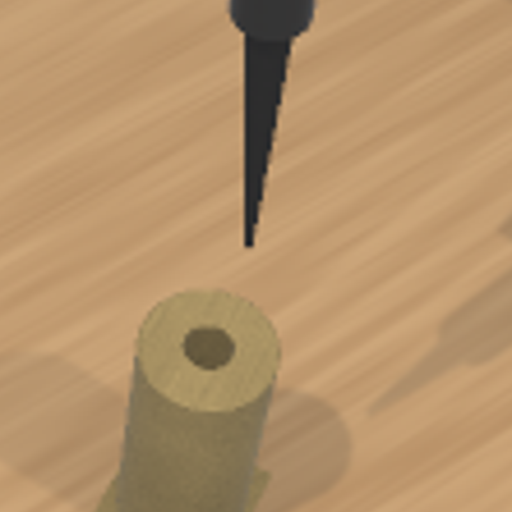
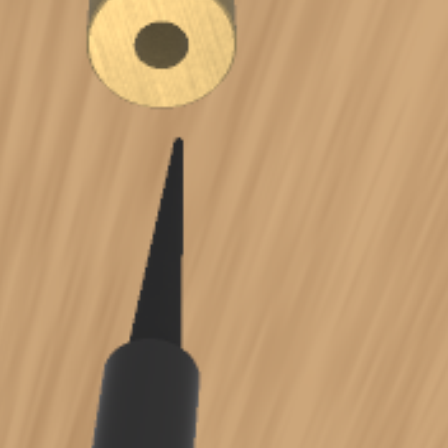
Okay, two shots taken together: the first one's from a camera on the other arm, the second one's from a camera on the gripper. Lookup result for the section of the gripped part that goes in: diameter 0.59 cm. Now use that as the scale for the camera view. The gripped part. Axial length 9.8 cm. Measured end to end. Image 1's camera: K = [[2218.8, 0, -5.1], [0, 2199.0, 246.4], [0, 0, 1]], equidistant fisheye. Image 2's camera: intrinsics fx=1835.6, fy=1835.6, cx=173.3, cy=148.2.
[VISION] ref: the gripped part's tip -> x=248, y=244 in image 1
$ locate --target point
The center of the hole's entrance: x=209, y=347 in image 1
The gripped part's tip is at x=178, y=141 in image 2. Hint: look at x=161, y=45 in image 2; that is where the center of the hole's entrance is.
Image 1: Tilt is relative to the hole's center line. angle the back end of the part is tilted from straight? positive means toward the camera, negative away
-2.0°

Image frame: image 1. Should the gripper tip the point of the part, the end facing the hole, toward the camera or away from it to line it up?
Away from it

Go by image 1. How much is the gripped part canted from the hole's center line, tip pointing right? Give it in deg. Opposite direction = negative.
3.1

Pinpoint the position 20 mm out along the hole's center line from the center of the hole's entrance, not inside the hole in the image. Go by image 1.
x=223, y=267

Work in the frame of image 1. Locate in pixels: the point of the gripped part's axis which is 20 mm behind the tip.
x=258, y=146

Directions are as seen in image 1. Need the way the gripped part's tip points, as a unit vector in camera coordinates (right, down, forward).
[0.03, 0.60, 0.80]

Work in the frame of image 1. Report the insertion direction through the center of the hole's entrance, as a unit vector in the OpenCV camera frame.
[-0.02, 0.57, 0.82]

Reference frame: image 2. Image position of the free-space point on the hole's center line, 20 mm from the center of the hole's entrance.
x=160, y=124

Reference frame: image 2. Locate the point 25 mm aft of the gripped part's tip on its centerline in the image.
x=164, y=263

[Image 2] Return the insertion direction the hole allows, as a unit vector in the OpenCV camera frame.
[0.00, -0.54, 0.84]

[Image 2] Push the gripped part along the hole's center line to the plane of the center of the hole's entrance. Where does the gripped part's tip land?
x=178, y=36

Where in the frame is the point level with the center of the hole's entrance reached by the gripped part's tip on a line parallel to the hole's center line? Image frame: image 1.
x=227, y=351

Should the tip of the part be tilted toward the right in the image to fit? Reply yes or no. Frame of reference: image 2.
no

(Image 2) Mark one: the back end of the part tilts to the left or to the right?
left
